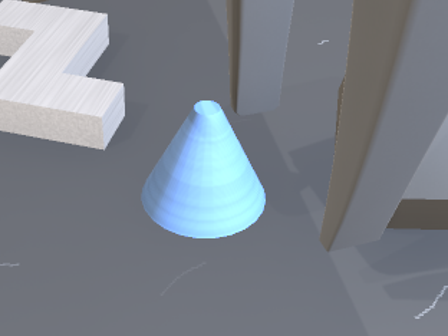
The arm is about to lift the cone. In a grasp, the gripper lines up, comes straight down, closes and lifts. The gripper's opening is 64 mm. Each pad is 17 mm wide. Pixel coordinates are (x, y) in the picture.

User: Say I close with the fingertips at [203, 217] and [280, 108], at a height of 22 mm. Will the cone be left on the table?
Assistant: Yes.
